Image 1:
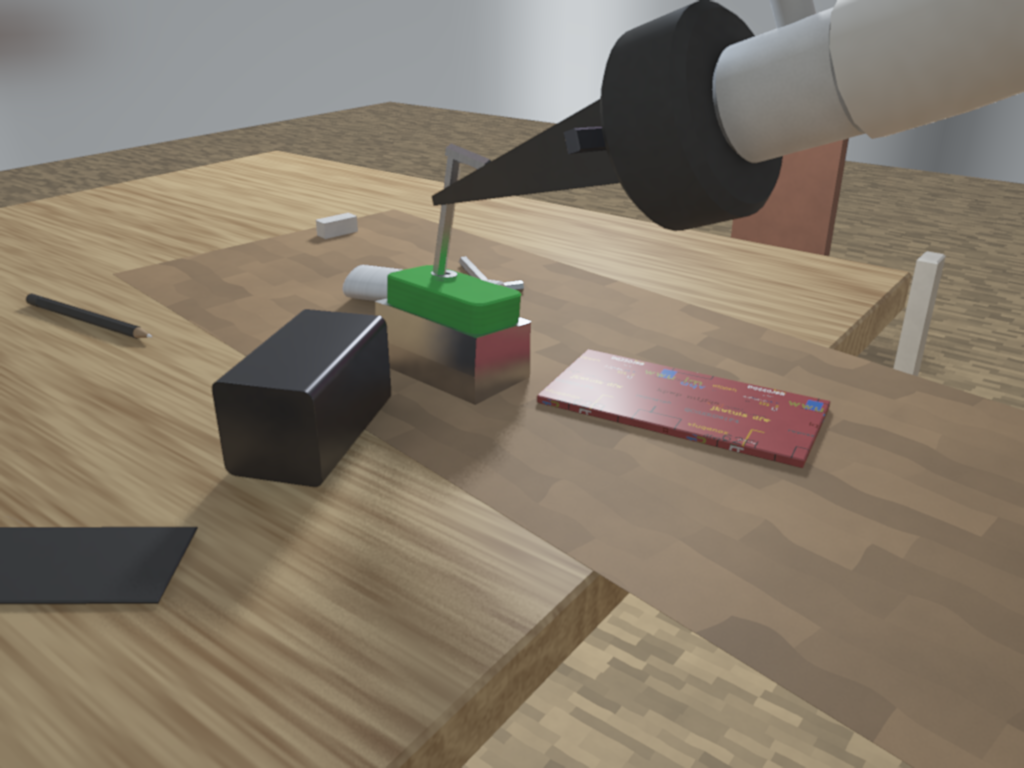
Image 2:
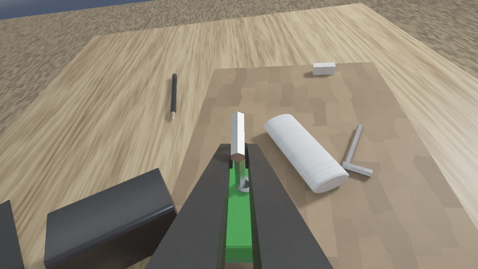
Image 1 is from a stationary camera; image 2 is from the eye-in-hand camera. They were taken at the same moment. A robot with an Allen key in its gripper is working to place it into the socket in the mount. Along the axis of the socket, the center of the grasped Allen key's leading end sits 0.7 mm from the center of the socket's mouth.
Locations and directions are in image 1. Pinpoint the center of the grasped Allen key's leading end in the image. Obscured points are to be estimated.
[439, 273]

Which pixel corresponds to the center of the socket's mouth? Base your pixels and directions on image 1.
[444, 273]

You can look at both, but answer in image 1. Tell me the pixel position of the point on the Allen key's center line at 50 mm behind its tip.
[451, 182]

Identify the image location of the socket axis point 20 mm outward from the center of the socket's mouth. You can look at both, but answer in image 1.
[445, 236]

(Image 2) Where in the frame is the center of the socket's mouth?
[245, 184]

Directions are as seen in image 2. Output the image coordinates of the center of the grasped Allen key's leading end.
[240, 183]

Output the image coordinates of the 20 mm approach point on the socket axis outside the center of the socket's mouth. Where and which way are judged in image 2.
[246, 165]

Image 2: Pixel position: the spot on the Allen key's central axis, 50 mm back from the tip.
[238, 139]

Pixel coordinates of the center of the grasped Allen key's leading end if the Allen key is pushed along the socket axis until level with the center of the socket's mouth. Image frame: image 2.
[240, 183]

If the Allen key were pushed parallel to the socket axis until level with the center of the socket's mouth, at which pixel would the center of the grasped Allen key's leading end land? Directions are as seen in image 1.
[439, 274]

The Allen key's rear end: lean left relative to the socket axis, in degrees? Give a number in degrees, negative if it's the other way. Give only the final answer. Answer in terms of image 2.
1

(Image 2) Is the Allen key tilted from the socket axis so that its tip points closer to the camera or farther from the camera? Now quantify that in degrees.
Farther, 9°

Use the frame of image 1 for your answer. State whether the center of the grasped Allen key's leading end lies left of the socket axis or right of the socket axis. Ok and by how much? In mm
Left, 2.7 mm

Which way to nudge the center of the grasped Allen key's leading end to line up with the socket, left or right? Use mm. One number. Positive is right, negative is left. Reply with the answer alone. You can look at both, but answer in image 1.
2.7
